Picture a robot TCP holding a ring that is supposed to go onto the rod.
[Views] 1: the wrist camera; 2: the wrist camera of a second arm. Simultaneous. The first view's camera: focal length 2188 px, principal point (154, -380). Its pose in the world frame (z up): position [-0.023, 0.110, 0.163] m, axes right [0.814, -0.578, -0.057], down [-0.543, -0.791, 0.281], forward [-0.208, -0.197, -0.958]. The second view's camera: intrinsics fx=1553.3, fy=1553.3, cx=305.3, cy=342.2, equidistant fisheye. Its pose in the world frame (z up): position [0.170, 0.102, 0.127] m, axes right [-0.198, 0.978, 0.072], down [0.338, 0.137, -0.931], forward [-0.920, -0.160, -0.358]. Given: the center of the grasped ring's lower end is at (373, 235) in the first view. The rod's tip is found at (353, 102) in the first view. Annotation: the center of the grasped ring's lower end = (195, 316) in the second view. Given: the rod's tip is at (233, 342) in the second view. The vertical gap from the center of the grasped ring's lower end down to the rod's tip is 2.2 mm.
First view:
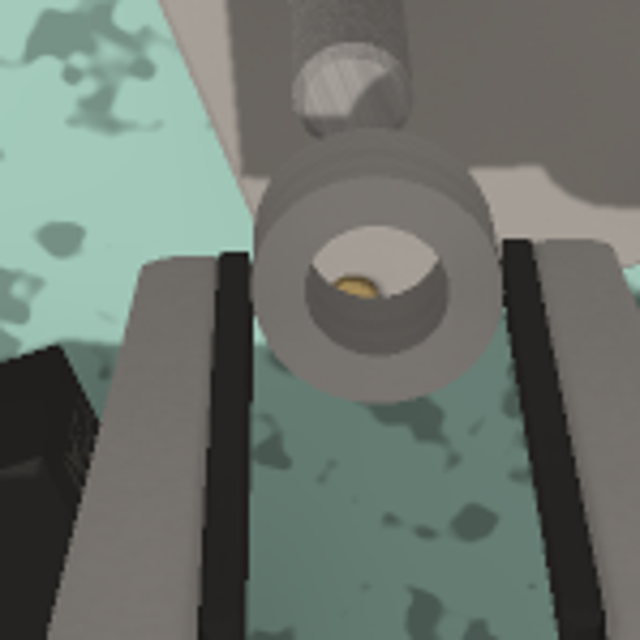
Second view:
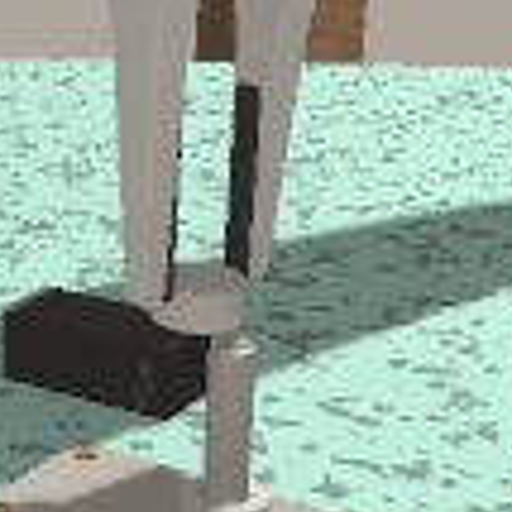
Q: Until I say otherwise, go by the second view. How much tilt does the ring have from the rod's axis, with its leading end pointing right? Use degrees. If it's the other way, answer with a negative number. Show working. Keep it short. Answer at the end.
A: Leading end at (195, 316)
10 mm back along its center line: (201, 259)
If it were straight, that would be at (198, 258)
The difference has a component of 2.8 px right
At about 6.16 px/mm, that's 2.8 / 6.16 = 0.5 mm
Its tail end leans asin(0.5 / 10) = 3° that way, so its leading end points left
So: -3
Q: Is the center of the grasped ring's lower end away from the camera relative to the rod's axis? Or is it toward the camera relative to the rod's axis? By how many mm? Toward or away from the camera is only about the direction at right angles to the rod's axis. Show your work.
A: The second view: leading end at (195, 316), rod at (233, 342)
The first view: leading end at (373, 235), rod at (353, 102)
Let g be the gap along the axis, d the offset away from the second view's camera, and s the offset to the right in the second view
s ≈ -6.5 mm
In the second view it looks 3.9 mm out along the axis: 0.93 g + 0.36 d + 0.01 s = 3.9
In the first view it looks 0.7 mm across the axis (right is positive): -0.72 d - 0.7 s = 0.7
Solving: g = 2.2 mm, d = 5.3 mm
So: 5.3 mm away
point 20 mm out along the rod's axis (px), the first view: (364, 279)
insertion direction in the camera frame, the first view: [0.06, -0.28, 0.96]
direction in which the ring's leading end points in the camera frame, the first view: [0.07, -0.22, 0.97]
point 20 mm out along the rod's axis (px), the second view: (241, 224)
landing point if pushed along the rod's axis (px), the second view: (194, 328)
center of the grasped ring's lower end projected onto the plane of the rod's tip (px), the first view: (372, 217)
